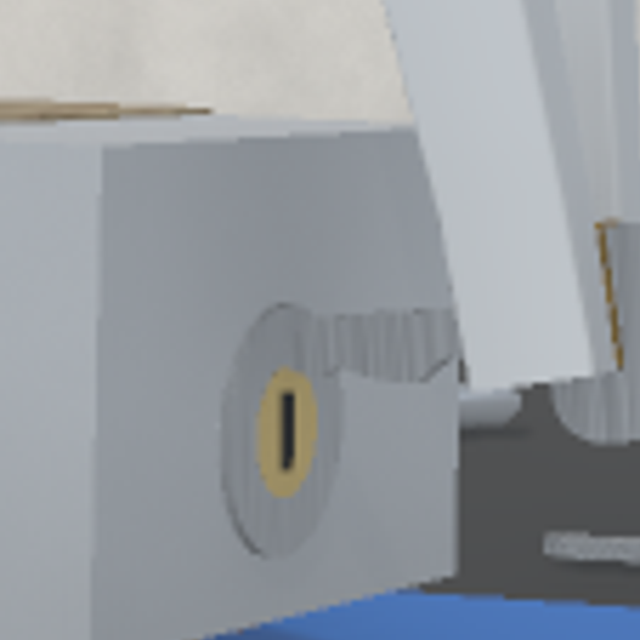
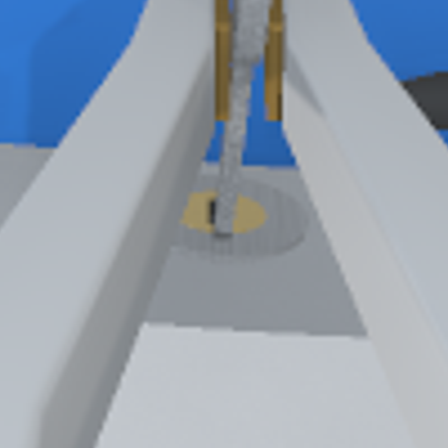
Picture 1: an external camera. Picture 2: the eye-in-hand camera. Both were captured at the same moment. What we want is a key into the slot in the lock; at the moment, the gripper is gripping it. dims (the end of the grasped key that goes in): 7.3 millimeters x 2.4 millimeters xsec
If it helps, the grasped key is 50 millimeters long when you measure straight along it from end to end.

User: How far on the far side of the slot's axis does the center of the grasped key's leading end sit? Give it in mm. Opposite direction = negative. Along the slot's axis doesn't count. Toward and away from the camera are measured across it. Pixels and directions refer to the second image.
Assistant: -7
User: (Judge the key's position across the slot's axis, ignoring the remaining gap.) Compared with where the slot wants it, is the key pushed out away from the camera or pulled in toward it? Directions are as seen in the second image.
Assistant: Pulled in
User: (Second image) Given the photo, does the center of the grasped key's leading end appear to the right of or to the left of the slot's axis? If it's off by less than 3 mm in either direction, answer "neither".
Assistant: neither
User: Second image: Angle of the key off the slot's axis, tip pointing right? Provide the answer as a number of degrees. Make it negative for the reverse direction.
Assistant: -1.1
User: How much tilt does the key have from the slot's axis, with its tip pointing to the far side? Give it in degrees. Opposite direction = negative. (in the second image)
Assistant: 7.0
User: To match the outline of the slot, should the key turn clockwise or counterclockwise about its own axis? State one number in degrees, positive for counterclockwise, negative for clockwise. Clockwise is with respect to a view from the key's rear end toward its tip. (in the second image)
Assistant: 0.0
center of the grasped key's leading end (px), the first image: (290, 356)
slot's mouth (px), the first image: (286, 431)
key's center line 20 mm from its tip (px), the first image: (469, 343)
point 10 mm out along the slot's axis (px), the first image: (376, 437)
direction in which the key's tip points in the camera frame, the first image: [-0.90, 0.08, 0.43]
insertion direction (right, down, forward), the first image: [-0.91, -0.04, 0.41]
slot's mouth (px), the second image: (219, 212)
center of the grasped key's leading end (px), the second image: (221, 234)
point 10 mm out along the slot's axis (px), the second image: (225, 147)
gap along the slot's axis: 0 mm
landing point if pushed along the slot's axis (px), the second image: (221, 236)
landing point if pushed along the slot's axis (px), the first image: (287, 356)
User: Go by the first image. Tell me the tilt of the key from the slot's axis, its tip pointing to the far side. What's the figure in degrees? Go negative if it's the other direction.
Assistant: 1.6
